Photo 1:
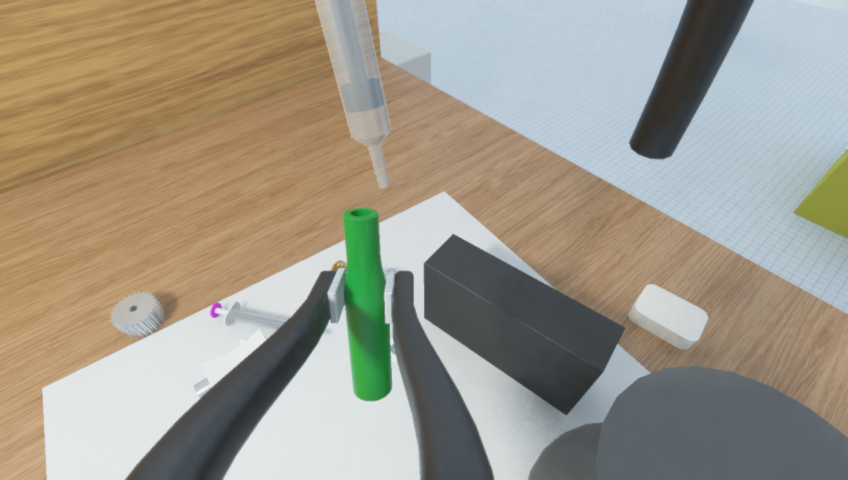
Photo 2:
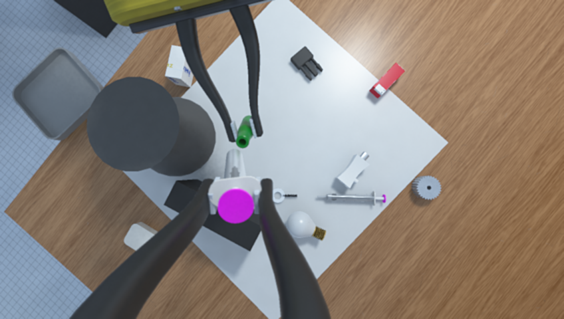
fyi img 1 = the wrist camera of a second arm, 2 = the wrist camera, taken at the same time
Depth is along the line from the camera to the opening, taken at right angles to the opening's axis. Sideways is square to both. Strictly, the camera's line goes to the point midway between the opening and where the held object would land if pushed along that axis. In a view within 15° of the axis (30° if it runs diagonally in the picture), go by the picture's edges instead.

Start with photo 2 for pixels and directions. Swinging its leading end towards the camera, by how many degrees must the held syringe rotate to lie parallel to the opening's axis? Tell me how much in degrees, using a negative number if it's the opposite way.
11
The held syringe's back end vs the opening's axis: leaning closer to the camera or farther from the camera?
closer
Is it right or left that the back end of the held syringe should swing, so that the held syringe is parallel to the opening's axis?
left
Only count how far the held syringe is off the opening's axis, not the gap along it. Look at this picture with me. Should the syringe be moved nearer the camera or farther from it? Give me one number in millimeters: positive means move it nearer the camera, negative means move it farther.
+7 mm
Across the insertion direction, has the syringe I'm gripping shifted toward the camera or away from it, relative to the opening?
It has shifted away from the camera.
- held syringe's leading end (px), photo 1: (384, 186)
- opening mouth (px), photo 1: (360, 212)
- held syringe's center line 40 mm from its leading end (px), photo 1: (345, 25)
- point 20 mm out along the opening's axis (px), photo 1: (355, 139)
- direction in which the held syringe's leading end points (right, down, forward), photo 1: [0.18, 0.85, 0.50]
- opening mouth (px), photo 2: (242, 142)
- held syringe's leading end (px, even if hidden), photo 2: (234, 152)
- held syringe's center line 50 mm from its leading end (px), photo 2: (234, 170)
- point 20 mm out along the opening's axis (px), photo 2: (239, 151)
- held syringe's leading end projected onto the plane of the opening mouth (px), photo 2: (235, 149)
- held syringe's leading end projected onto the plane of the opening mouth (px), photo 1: (385, 207)
